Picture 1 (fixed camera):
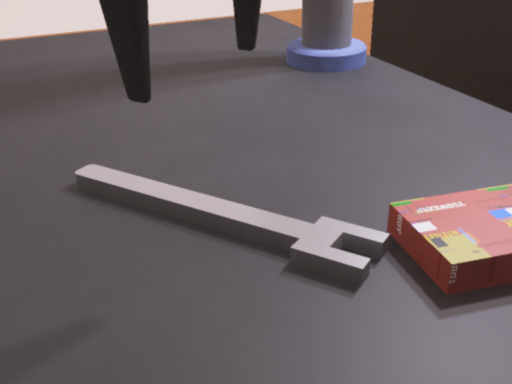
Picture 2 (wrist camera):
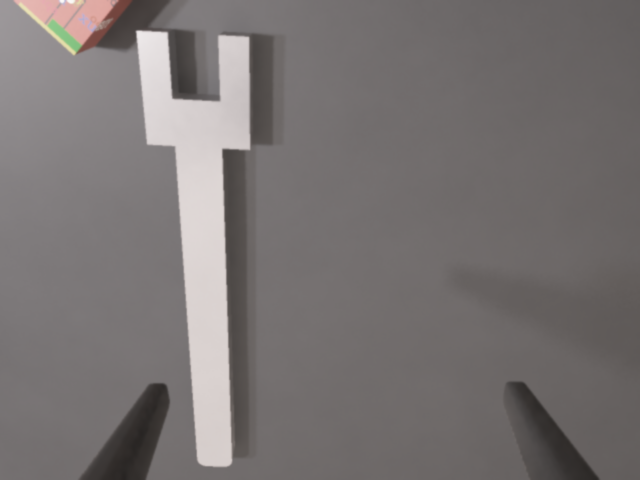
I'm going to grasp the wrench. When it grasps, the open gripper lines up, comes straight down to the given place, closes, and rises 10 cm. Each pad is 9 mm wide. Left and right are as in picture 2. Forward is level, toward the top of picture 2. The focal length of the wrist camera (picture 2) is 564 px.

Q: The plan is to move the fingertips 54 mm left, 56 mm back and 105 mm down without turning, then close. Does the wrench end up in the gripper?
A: Yes.

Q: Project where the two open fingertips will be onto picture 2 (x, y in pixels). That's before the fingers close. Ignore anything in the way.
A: (124, 326) and (304, 325)

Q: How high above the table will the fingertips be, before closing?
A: 6 mm
